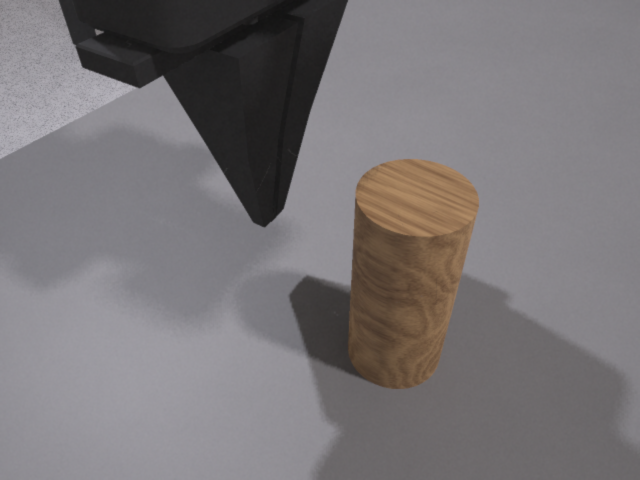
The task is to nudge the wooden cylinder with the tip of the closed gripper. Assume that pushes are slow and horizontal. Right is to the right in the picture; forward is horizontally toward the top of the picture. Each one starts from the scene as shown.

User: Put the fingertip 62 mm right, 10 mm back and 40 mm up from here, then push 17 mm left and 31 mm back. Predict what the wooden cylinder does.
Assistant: It starts to tip over.

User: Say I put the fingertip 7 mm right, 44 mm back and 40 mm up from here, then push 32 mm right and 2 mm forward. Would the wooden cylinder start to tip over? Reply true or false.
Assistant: true

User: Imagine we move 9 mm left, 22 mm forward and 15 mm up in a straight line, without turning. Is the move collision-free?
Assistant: Yes.

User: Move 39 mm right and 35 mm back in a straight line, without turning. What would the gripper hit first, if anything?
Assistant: The wooden cylinder

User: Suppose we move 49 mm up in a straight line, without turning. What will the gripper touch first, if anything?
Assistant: Nothing
